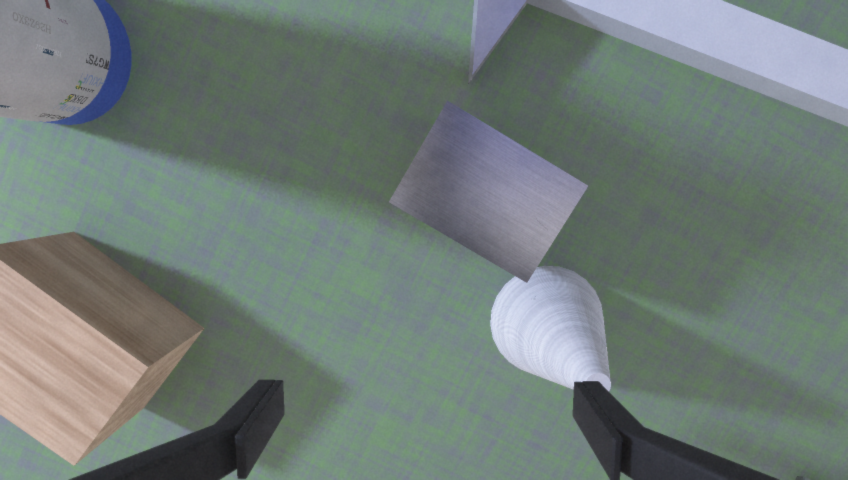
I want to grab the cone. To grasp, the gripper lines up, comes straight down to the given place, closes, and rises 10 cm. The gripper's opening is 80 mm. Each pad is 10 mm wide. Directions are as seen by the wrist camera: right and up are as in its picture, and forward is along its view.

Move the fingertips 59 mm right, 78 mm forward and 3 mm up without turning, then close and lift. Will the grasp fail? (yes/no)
no

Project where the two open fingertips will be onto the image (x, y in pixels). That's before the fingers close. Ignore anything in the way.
(469, 334) and (654, 335)
